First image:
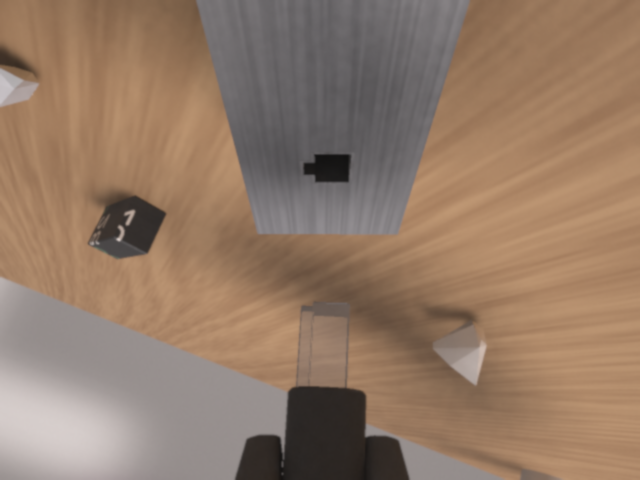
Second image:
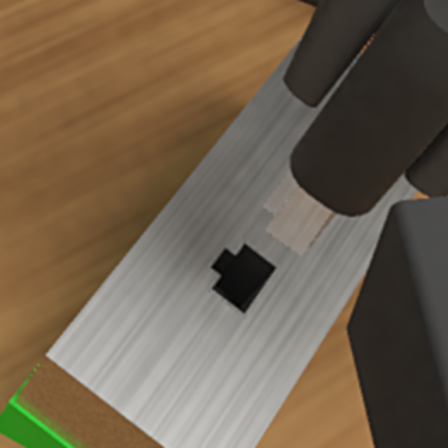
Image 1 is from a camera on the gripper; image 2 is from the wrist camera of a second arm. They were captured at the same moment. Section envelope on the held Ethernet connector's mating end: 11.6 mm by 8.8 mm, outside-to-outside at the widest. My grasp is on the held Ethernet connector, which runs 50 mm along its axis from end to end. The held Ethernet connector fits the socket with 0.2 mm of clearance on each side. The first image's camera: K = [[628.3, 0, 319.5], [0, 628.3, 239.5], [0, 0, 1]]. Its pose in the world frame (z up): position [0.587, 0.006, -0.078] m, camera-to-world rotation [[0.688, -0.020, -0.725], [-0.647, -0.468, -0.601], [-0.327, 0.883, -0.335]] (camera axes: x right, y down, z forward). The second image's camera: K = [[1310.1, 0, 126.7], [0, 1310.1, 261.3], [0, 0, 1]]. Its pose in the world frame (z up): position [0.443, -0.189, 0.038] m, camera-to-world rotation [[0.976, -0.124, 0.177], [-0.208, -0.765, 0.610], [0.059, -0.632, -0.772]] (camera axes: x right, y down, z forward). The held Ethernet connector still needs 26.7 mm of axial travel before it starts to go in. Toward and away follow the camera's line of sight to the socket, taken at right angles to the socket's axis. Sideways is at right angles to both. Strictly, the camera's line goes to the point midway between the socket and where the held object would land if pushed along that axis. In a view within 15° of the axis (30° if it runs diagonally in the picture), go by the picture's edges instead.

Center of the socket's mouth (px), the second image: [244, 278]
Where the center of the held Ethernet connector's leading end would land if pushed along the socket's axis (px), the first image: [331, 180]
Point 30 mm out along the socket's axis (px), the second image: [326, 186]
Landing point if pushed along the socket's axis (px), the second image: [229, 298]
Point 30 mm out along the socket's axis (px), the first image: [332, 320]
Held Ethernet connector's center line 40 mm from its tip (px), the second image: [429, 54]
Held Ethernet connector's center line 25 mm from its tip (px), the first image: [324, 451]
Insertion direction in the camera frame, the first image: [0.01, -0.93, 0.36]
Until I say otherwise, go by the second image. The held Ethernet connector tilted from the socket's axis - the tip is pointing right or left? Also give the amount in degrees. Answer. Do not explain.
Right, 2°
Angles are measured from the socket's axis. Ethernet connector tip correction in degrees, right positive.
-2
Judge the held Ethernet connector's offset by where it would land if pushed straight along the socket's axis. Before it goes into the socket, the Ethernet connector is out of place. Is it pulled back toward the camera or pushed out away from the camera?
Pulled back
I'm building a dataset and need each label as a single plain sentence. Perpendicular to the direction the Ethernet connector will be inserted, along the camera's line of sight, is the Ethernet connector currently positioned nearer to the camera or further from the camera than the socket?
It is positioned nearer to the camera.
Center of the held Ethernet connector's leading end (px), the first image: [330, 309]
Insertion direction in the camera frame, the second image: [-0.33, 0.46, 0.82]
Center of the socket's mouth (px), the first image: [332, 168]
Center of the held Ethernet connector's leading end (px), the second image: [300, 218]
